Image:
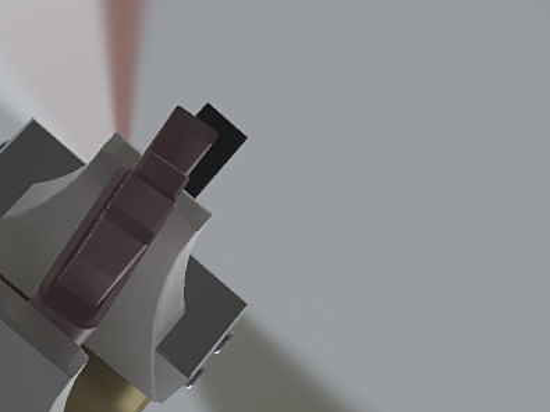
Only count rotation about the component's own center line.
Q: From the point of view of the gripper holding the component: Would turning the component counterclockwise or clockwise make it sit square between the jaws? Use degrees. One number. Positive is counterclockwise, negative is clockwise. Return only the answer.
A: 7.4
